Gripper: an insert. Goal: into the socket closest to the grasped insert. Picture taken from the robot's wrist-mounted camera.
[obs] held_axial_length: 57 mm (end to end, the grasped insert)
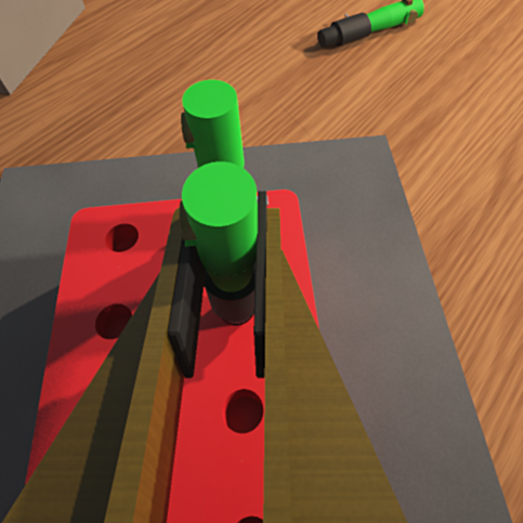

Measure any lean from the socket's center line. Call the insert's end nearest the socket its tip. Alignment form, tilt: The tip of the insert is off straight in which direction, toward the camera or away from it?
The tip is off straight by 5° away from the camera.

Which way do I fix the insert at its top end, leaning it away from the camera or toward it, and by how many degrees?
Away from the camera, 5°
